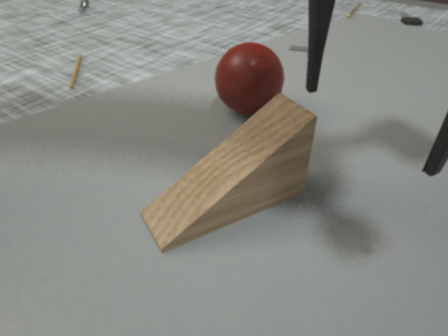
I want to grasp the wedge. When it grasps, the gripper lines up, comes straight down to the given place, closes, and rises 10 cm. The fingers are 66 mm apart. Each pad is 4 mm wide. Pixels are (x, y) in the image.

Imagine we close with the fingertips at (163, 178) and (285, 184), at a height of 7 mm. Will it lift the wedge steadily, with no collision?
No
